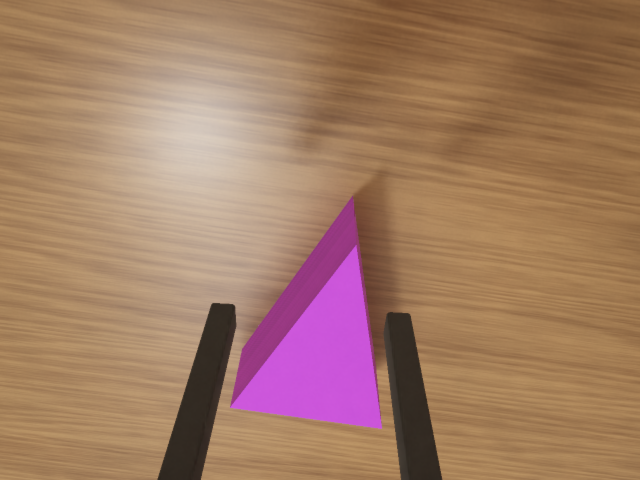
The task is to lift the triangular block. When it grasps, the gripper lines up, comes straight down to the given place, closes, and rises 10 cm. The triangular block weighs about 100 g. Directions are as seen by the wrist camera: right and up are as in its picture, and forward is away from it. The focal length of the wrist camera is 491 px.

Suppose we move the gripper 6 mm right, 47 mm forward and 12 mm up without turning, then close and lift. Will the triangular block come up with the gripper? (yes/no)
yes

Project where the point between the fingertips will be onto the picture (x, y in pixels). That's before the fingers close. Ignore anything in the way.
[328, 267]

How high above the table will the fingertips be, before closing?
20 mm

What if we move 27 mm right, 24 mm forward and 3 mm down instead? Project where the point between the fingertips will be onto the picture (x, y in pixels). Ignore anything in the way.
[392, 315]

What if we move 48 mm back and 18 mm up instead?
[305, 264]
